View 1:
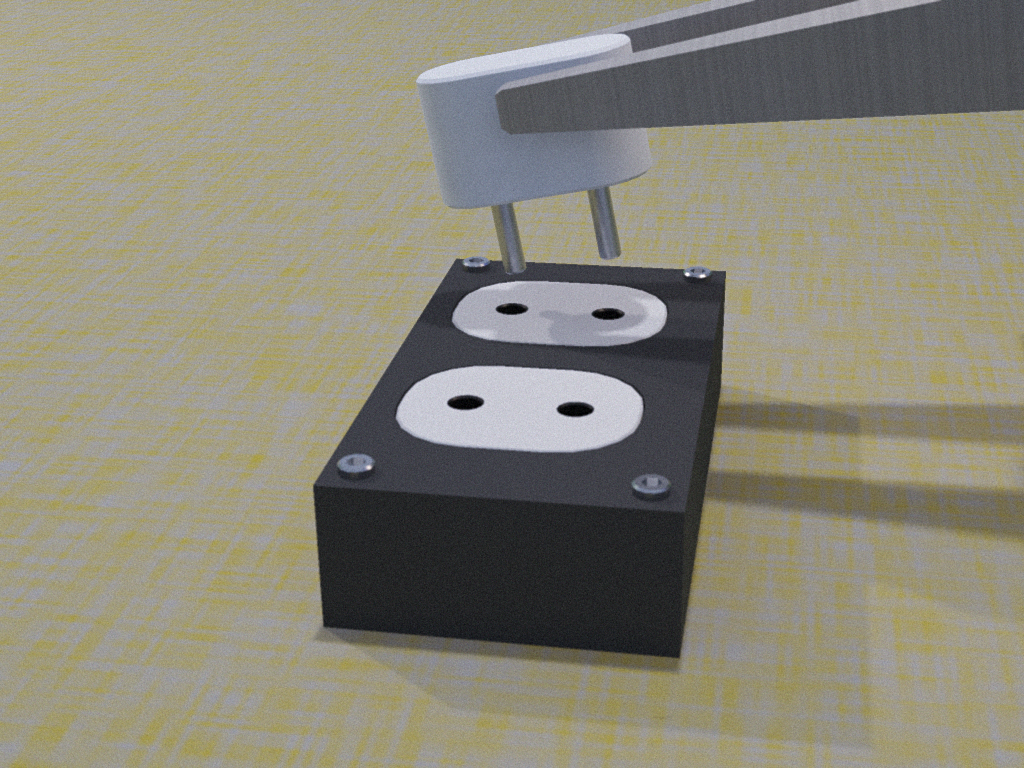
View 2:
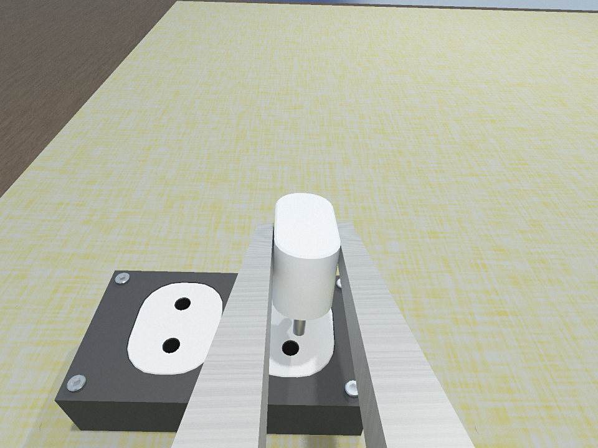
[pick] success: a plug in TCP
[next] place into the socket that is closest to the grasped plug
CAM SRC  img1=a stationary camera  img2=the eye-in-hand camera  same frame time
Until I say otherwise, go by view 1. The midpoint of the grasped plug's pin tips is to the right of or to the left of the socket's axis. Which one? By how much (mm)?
right, 0.7 mm

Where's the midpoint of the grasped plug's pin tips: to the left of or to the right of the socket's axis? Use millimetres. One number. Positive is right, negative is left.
0.7

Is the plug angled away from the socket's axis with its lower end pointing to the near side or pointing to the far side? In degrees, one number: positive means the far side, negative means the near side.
-4

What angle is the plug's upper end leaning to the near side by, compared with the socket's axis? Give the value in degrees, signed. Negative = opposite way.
-4

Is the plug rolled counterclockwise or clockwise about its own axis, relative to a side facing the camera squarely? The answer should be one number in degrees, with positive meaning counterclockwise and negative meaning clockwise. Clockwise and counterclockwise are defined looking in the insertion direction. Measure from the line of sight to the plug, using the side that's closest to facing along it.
-10

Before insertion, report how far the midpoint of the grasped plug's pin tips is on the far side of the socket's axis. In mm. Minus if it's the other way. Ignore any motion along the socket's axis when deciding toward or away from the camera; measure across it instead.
2.4

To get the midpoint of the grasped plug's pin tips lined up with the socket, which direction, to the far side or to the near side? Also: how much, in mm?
near side, 2.4 mm

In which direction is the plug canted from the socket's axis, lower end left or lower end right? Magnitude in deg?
right, 11 deg

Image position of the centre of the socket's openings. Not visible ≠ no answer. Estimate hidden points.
[559, 311]

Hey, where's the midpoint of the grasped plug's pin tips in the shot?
[563, 264]

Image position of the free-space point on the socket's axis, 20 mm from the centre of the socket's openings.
[559, 213]

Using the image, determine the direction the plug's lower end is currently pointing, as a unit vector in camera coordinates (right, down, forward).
[0.20, 0.92, 0.33]

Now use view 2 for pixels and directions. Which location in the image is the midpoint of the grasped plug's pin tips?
[298, 313]

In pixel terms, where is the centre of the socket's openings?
[291, 326]

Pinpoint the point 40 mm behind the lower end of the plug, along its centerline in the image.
[305, 222]

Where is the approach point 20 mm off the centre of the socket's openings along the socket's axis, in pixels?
[291, 294]

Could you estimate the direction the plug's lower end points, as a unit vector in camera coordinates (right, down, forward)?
[-0.07, 0.86, 0.51]

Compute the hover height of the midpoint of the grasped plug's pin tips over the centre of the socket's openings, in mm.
8.9 mm

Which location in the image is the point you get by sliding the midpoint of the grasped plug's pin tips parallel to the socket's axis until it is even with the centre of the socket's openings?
[297, 326]

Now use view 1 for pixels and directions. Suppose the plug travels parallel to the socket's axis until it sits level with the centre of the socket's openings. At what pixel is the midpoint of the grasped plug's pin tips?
[563, 306]

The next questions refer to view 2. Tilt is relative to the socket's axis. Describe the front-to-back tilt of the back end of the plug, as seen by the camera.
Leaning away from the camera

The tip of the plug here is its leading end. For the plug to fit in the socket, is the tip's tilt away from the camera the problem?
No
